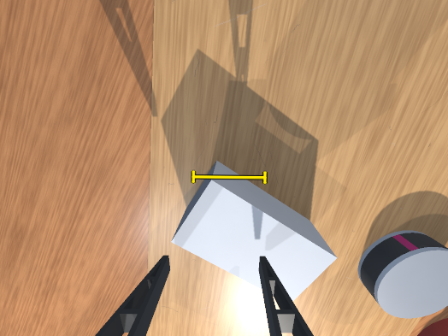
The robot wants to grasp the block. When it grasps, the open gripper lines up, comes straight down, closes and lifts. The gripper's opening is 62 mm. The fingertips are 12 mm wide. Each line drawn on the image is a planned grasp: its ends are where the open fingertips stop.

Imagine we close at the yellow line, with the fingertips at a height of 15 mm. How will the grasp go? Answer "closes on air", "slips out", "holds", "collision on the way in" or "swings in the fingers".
slips out
